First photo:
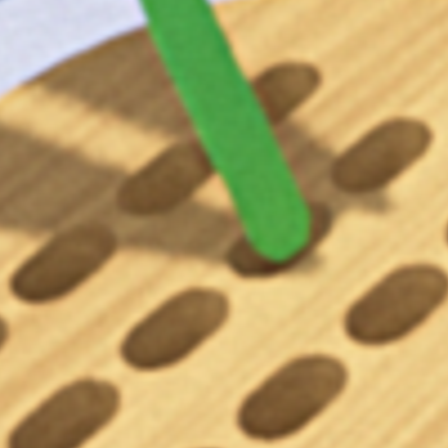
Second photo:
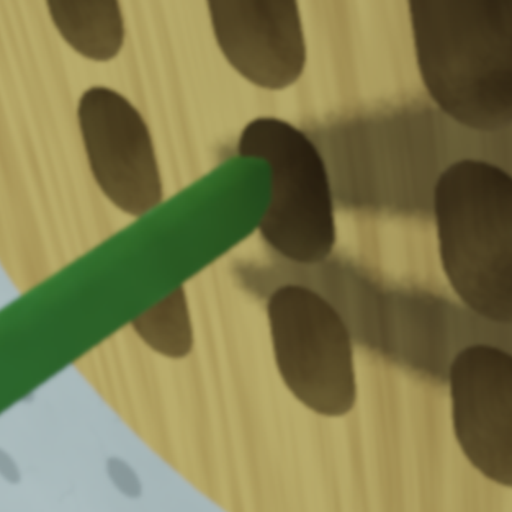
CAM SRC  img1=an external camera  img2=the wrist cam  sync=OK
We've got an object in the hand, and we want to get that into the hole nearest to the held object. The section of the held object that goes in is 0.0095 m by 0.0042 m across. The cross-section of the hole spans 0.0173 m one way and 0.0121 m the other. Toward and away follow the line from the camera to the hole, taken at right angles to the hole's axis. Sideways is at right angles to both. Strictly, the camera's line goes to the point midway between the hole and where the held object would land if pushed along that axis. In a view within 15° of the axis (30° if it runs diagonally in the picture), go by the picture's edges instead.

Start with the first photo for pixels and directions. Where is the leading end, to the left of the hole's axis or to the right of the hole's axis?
right

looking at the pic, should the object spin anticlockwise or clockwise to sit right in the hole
anticlockwise

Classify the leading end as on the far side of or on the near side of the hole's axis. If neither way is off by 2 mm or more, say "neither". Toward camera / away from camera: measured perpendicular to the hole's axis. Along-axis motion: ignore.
near side

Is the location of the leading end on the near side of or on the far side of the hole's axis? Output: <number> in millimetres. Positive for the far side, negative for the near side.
-3

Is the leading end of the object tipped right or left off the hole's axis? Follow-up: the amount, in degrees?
right, 5°
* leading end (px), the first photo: (290, 248)
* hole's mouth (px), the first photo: (281, 239)
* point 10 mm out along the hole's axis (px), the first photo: (265, 192)
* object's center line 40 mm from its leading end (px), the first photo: (198, 55)
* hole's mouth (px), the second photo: (286, 191)
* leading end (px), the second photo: (262, 181)
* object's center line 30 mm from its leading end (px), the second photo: (81, 306)
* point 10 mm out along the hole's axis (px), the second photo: (228, 233)
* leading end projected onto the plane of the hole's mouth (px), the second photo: (264, 180)
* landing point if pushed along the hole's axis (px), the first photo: (291, 249)

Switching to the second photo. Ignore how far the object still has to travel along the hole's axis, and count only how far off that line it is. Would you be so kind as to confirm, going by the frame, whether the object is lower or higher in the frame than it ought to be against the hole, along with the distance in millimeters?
Higher, 2 mm

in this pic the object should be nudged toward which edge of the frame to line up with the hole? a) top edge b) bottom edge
b
